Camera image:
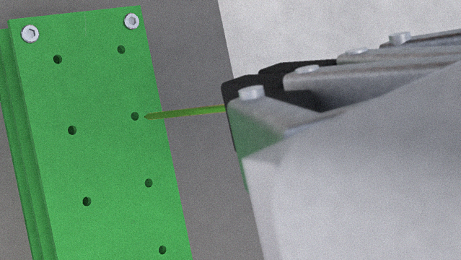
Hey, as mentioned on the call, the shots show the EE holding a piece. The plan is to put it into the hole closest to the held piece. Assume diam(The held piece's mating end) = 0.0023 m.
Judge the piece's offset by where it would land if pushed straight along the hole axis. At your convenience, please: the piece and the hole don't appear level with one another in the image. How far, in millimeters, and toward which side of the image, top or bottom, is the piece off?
Toward the bottom, 0.7 mm
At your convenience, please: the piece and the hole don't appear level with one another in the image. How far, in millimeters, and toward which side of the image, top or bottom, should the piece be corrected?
Toward the top, 0.7 mm
